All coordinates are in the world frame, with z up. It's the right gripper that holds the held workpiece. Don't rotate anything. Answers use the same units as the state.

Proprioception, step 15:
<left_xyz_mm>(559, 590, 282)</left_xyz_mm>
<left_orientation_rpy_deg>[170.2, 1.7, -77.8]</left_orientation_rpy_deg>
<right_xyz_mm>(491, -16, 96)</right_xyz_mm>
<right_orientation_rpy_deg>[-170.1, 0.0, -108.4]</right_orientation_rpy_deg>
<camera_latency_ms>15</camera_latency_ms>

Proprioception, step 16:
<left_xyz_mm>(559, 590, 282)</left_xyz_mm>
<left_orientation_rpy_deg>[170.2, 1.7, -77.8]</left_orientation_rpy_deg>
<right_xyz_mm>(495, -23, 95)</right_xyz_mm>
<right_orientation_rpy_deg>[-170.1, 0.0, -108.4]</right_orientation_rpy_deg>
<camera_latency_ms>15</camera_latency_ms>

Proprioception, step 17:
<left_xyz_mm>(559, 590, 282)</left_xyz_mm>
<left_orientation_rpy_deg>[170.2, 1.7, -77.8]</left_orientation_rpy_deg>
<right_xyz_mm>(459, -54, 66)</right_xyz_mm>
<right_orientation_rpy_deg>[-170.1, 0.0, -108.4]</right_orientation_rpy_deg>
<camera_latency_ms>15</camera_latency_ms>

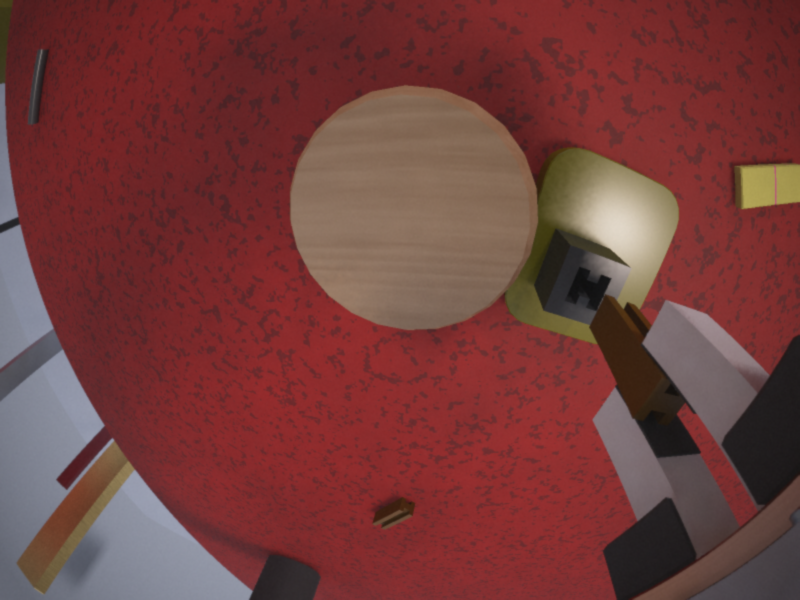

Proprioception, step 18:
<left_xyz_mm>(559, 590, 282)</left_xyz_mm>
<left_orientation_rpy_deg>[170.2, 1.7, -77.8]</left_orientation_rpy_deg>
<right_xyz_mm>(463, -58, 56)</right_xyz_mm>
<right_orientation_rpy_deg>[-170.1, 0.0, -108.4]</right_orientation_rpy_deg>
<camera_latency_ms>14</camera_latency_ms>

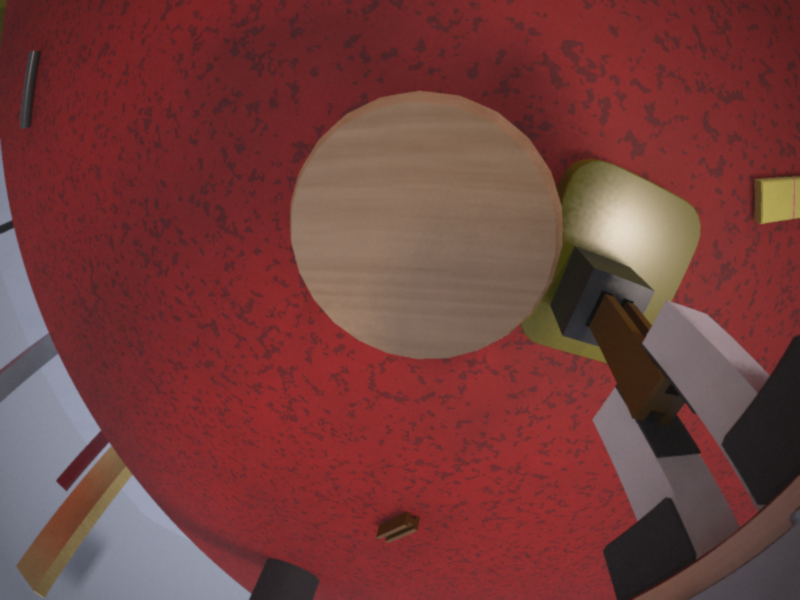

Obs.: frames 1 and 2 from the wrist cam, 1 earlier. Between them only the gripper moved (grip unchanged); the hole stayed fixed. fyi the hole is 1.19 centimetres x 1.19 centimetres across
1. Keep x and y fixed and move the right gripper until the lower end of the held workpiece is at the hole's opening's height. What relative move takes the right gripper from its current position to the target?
(0, 0, -2)
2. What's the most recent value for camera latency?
14 ms
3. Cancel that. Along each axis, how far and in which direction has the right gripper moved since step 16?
(-32, -35, -39)
